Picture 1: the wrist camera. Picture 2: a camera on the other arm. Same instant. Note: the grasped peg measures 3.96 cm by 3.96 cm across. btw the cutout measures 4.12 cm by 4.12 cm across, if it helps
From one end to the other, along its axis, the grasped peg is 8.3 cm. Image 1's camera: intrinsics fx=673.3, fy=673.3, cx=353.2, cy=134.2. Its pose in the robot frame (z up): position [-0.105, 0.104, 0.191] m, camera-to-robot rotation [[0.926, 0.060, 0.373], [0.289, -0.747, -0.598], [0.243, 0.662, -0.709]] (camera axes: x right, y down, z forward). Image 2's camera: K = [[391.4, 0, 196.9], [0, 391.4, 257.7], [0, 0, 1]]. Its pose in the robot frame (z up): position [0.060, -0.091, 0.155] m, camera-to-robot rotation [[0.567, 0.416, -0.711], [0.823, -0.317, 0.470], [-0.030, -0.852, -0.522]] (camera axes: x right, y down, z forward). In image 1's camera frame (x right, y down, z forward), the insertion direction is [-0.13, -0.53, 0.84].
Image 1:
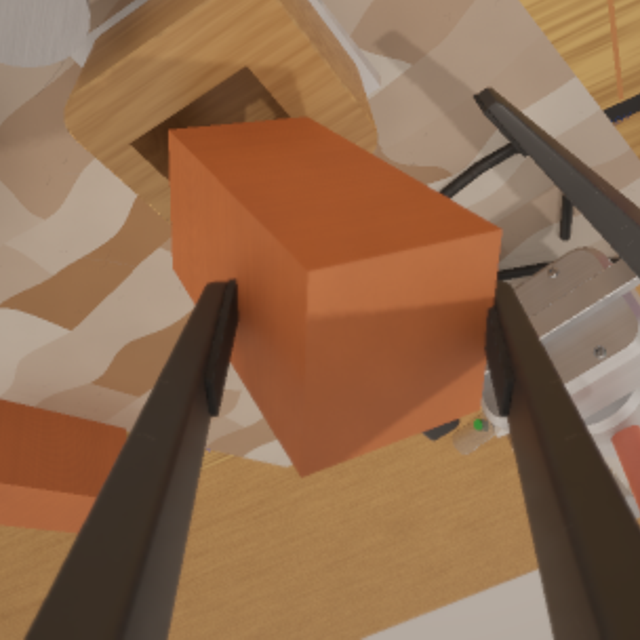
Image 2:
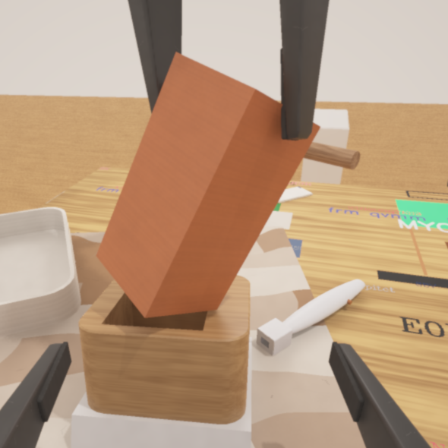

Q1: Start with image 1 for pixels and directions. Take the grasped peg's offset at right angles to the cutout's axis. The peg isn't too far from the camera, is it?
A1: Yes, it is.
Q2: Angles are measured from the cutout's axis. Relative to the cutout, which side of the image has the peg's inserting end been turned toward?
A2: Left
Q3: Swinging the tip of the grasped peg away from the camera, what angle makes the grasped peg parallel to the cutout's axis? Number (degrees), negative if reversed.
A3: -16
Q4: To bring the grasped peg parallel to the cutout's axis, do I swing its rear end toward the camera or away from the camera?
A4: away
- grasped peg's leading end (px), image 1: [241, 190]
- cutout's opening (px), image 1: [233, 154]
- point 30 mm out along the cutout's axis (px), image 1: [231, 220]
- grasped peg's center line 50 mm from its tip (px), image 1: [321, 268]
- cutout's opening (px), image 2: [162, 304]
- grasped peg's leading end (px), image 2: [157, 283]
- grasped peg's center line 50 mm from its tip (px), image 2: [208, 176]
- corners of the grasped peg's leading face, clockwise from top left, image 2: [95, 255], [166, 258], [217, 309], [144, 317]
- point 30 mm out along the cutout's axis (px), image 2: [160, 239]
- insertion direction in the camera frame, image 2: [0.00, 0.94, 0.33]
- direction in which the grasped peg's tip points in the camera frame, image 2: [-0.42, 0.83, 0.37]
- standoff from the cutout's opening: 12.1 mm
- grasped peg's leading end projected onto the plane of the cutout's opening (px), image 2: [158, 309]
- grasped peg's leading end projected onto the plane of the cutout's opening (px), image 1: [241, 166]
